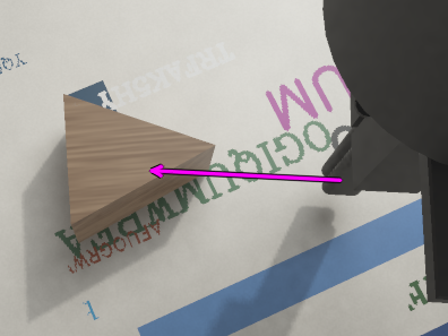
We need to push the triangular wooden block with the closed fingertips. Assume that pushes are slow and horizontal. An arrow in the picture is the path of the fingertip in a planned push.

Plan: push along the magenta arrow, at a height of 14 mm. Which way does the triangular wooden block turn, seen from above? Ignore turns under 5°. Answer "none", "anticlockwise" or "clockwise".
anticlockwise
